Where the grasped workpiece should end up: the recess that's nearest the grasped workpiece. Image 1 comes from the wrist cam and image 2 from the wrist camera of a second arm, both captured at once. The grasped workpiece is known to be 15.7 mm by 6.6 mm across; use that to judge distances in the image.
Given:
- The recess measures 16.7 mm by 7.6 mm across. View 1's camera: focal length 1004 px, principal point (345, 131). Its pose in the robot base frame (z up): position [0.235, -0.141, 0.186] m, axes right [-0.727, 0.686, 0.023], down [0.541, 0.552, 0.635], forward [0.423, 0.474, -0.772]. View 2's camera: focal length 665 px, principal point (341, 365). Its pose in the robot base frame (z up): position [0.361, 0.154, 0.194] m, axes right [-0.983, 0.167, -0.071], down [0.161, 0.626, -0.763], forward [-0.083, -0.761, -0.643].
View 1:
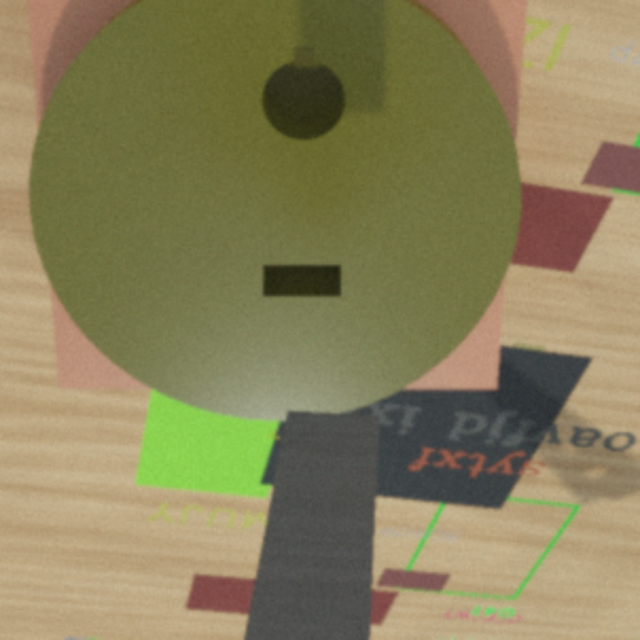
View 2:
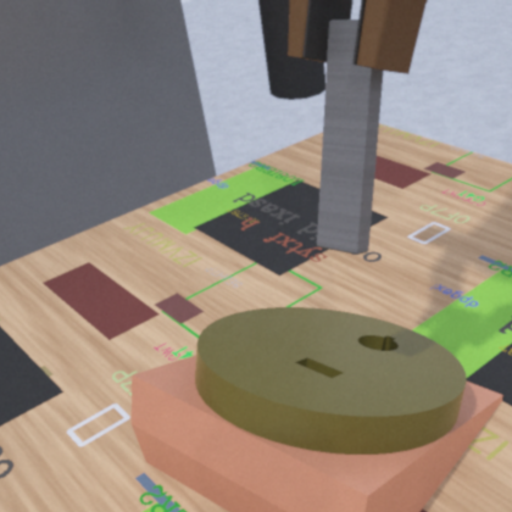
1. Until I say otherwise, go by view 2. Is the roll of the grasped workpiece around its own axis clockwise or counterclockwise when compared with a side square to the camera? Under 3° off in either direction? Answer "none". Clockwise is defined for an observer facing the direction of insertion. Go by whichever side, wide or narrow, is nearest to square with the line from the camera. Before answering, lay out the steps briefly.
Across its tip, its midline runs from (324, 246) to (361, 253)
Square to the camera, that would run from (319, 248) to (365, 251)
So it's rolled about 34° clockwise
Answer: Clockwise
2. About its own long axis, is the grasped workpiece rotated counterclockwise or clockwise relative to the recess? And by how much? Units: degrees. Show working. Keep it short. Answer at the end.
Across its tip, its midline runs from (324, 246) to (361, 253)
Matched to the recess, that would run from (323, 246) to (361, 253)
So it's rolled about 0°
Answer: 0°
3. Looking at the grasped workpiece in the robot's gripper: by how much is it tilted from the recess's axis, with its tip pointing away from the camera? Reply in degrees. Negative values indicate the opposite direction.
-3
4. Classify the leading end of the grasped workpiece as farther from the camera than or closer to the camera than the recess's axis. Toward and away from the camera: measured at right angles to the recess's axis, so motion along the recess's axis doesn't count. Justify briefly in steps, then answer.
View 2: tip at (342, 249), recess at (319, 367)
View 1: tip at (333, 427), recess at (302, 281)
Let g be the gap along the axis, d the offset away from view 2's camera, and s the offset to the right in view 2
s ≈ 2.1 mm
In view 2 it looks 38.5 mm out along the axis: 0.92 g + 0.4 d = 38.5
In view 1 it looks 24.9 mm out along the axis: 0.45 g - 0.74 d - 0.5 s = 24.9
Solving: g = 45.2 mm, d = -7.6 mm
Answer: Closer
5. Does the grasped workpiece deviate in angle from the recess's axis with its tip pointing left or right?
Right
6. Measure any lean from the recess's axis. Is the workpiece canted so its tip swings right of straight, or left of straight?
Right
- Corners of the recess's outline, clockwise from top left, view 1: (262, 264), (341, 265), (340, 297), (262, 296)
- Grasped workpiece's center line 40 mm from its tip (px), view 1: (313, 604)
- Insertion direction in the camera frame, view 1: [-0.03, -0.32, 0.95]
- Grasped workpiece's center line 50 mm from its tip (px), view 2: (354, 81)
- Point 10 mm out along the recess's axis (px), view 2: (322, 341)
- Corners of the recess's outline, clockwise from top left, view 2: (294, 362), (307, 357), (344, 372), (332, 378)
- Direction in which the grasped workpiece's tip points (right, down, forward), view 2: [-0.07, 0.94, 0.34]
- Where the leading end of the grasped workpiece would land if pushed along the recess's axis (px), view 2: (324, 376)
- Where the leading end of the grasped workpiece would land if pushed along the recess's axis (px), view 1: (328, 302)
